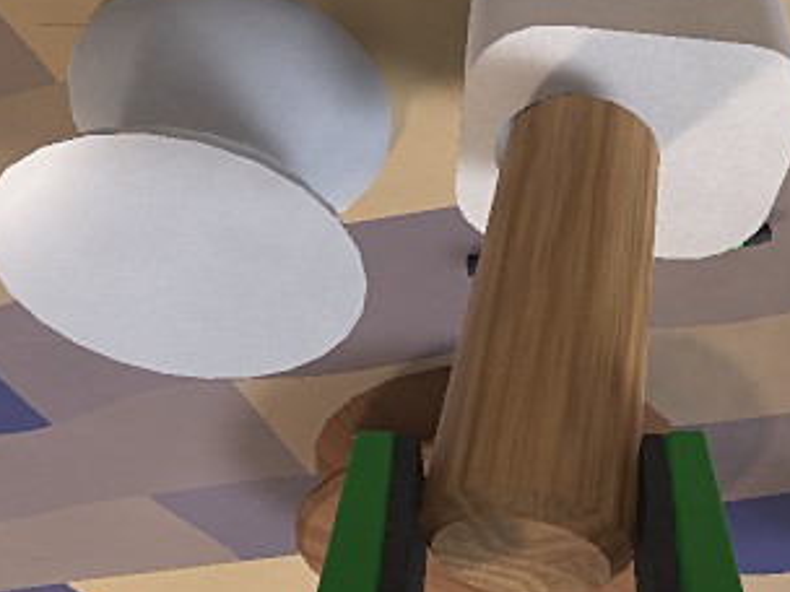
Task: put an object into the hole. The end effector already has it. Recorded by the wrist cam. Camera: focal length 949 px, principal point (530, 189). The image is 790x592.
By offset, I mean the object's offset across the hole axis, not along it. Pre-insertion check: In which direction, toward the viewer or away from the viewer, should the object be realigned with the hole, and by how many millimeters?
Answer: Away from the viewer, 4 mm

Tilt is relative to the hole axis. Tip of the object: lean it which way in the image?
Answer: Left

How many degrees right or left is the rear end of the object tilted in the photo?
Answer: 8° left.

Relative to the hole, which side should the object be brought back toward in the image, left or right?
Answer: Left
